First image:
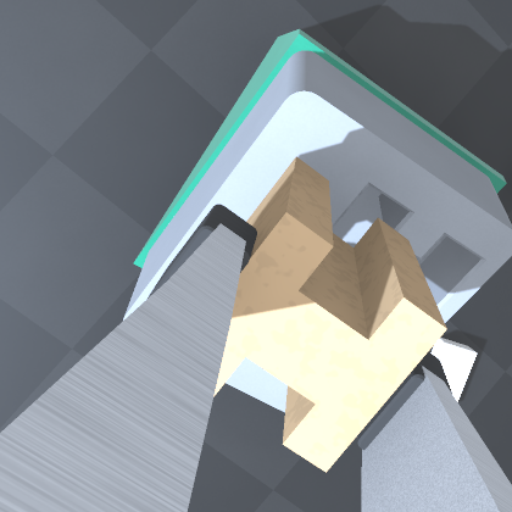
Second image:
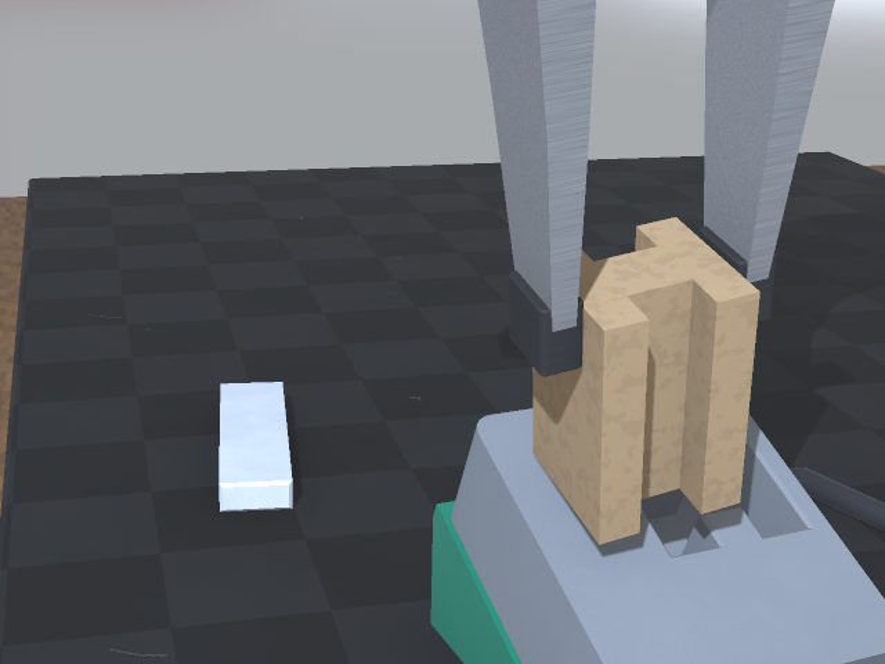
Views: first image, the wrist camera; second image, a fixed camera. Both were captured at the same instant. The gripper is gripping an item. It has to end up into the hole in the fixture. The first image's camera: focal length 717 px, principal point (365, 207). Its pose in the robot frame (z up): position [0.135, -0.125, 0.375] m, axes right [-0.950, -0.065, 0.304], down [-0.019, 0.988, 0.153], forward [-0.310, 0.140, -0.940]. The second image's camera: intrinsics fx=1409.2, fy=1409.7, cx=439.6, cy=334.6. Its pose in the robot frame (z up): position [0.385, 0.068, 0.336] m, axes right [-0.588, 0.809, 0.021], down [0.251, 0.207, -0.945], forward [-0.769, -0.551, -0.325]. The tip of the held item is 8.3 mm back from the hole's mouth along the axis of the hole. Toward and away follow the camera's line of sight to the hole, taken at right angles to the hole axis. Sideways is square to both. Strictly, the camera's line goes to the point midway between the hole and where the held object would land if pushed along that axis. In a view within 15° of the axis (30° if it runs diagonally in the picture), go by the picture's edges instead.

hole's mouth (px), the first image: (382, 275)
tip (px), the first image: (310, 253)
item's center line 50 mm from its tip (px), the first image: (308, 325)
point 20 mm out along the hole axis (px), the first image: (388, 316)
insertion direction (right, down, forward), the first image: [-0.07, -0.48, 0.87]
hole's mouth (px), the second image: (702, 479)
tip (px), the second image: (633, 477)
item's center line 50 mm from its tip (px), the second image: (640, 312)
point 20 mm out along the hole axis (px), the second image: (725, 427)
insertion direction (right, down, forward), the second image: [-0.18, 0.74, 0.64]
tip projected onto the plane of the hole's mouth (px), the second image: (625, 499)
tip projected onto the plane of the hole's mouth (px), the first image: (310, 237)
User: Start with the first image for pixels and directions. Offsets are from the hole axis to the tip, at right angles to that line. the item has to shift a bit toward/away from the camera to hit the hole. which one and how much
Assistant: away, 14.9 mm
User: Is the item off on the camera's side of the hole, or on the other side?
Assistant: the camera's side
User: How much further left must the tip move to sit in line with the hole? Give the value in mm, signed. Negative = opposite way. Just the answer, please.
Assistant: -20.0
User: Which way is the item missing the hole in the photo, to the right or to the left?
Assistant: It's missing it to the left.
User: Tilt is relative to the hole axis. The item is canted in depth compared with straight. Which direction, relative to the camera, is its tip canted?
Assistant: Away from the camera
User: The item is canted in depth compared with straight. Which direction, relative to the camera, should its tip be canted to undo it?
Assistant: Toward the camera
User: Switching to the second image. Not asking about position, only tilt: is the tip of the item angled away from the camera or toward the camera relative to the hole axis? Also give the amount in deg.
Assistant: toward, 2°
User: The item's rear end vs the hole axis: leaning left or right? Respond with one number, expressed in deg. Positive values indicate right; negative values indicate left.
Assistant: -15
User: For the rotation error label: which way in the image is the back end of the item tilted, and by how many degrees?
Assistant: Left, 15°
